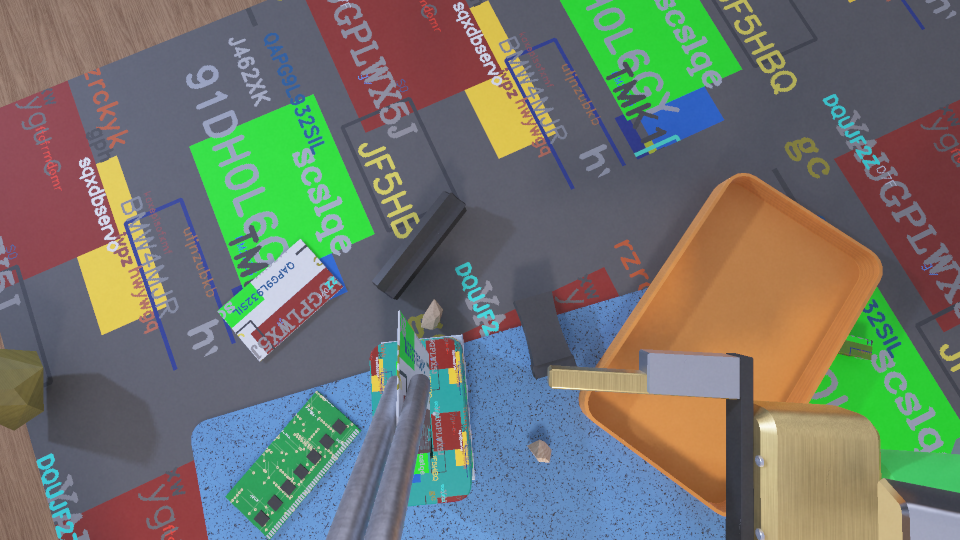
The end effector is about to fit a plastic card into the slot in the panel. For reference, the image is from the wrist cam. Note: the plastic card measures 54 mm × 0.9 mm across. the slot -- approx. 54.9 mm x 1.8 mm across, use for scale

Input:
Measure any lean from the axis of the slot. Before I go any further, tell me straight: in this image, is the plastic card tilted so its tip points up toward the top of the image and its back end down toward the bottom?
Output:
No
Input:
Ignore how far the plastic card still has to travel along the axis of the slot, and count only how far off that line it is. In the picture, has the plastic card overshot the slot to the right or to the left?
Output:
It has overshot to the right.
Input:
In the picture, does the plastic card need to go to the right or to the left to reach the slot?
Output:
It needs to go to the left.
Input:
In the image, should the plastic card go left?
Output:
Yes
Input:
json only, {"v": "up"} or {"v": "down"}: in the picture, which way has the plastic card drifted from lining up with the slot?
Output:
{"v": "up"}
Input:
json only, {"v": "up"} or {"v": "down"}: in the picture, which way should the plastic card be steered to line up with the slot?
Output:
{"v": "down"}
